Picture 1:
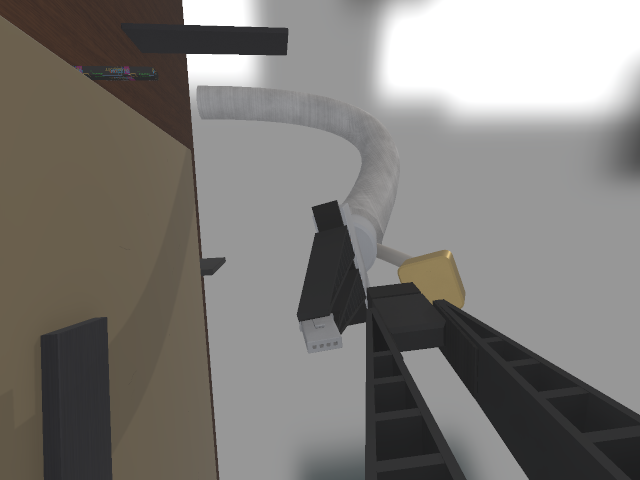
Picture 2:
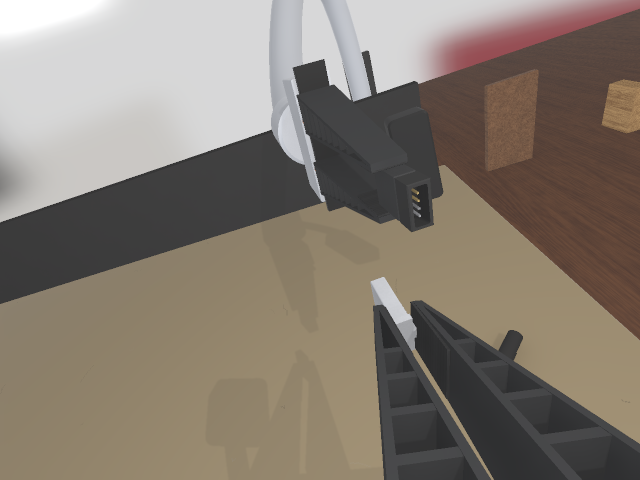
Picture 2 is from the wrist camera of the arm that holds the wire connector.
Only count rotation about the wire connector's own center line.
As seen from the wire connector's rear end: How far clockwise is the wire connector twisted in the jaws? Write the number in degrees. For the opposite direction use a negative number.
-10.6

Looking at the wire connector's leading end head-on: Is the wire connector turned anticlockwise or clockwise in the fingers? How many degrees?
clockwise, 10.6°

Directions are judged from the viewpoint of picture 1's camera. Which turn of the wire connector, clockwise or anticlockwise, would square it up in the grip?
anticlockwise
